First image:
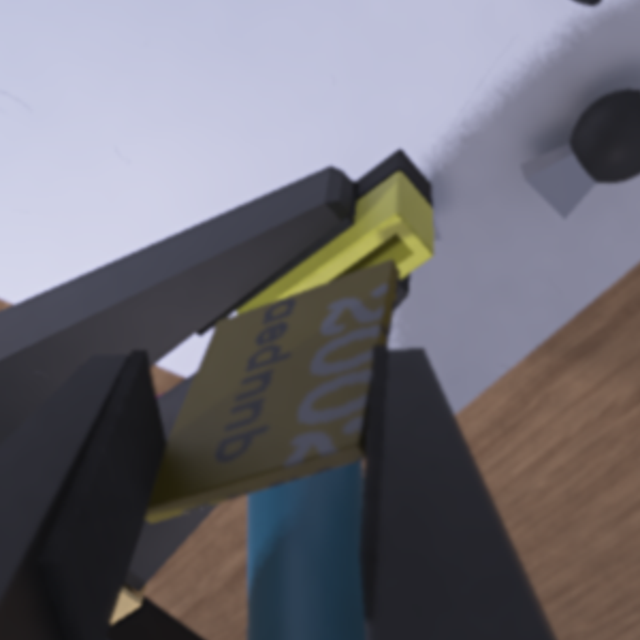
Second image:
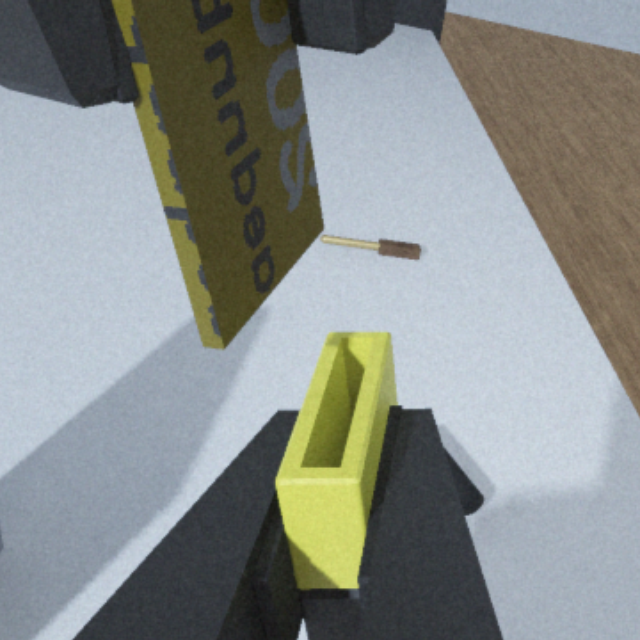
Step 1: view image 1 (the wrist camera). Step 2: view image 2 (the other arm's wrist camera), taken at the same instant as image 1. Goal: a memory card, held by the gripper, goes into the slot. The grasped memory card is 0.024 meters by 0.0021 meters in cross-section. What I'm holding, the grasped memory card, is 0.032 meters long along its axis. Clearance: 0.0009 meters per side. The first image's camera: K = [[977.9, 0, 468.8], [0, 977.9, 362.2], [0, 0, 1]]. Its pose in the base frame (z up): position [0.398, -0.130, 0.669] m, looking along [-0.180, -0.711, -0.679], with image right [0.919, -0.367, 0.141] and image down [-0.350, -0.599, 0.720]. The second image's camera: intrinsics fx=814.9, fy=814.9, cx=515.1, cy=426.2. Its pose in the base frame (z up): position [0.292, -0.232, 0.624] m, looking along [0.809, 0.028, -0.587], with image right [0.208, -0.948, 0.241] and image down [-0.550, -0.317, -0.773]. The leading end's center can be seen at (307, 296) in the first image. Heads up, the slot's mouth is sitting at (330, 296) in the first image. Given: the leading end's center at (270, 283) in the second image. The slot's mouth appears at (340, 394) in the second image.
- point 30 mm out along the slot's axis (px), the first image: (310, 434)
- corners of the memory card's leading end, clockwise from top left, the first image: (217, 320), (393, 257), (400, 271), (226, 333)
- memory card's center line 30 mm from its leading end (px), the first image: (254, 471)
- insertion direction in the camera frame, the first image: [-0.05, -0.55, 0.83]
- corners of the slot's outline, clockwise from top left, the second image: (341, 337), (373, 337), (340, 467), (299, 467)
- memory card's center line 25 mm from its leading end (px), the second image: (214, 15)
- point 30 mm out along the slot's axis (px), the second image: (299, 99)
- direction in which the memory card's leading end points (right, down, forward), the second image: [-0.01, 0.76, 0.65]
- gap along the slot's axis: 11.6 mm
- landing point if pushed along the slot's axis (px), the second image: (288, 381)
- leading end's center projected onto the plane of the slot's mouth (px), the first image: (315, 252)

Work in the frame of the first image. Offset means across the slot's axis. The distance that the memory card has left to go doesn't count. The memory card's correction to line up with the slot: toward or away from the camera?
Away

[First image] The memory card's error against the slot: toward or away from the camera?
Toward

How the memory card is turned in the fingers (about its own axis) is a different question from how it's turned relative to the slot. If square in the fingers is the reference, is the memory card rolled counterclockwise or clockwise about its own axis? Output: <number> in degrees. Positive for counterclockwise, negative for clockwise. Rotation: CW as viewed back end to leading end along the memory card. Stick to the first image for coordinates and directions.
23.8

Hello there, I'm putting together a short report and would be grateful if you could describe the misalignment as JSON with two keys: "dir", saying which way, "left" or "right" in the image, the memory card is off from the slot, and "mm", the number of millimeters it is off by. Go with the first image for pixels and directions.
{"dir": "left", "mm": 2.8}

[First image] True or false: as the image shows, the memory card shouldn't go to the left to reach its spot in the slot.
True

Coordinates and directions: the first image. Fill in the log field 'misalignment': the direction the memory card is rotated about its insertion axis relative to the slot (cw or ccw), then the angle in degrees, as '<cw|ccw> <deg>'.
cw 13.1

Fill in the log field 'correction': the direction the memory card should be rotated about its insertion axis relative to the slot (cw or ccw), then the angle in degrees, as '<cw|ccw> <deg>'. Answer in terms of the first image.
ccw 13.1

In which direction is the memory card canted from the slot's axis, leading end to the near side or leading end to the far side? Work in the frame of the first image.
near side

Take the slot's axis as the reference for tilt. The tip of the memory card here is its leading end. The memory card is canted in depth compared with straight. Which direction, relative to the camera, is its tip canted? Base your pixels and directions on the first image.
Toward the camera

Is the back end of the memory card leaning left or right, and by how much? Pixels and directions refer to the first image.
Left, 3.8°

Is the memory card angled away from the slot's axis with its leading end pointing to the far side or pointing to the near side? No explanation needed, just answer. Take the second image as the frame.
far side

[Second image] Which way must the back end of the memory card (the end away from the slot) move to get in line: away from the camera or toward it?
Away from the camera

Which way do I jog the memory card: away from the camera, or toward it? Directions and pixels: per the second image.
toward

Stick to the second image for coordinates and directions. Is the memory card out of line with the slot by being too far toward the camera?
No
